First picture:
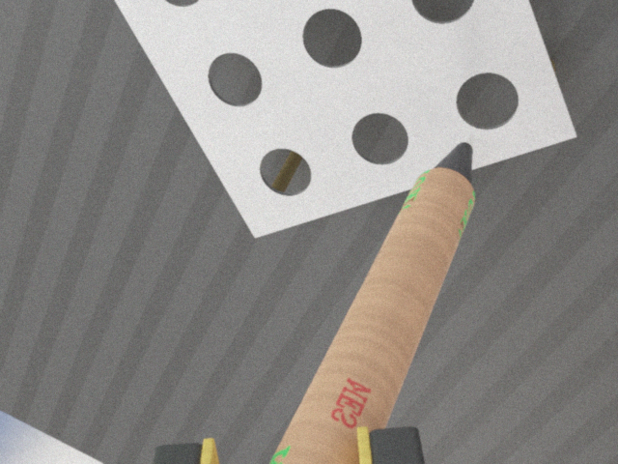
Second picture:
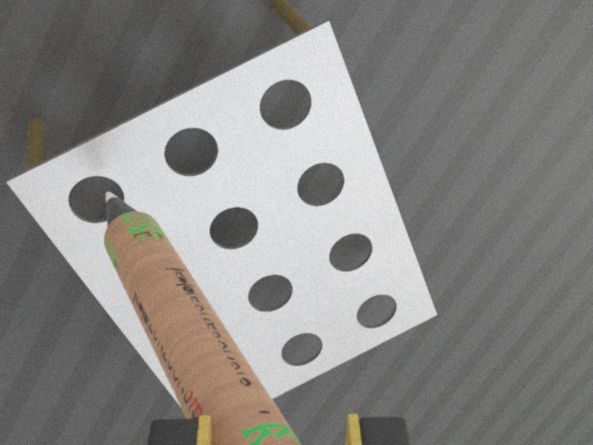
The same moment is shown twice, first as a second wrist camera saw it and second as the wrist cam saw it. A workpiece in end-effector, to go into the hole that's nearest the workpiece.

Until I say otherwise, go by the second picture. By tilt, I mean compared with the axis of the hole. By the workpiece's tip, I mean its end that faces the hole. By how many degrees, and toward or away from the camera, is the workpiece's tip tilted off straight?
5 degrees, away from the camera.
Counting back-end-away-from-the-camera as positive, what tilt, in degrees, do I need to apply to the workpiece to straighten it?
5 degrees
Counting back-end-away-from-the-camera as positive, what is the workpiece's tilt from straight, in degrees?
-5 degrees
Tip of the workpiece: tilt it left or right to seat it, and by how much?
Right by 9°
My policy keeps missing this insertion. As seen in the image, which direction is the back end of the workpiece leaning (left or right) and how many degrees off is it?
Right, 9 degrees
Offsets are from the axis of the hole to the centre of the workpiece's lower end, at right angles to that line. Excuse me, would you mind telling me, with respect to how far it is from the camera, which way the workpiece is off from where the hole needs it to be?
Too near the camera
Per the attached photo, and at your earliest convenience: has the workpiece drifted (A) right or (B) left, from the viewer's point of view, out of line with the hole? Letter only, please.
A
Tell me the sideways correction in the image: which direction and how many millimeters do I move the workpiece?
Left, 3.5 mm
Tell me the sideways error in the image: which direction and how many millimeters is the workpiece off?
Right, 3.5 mm
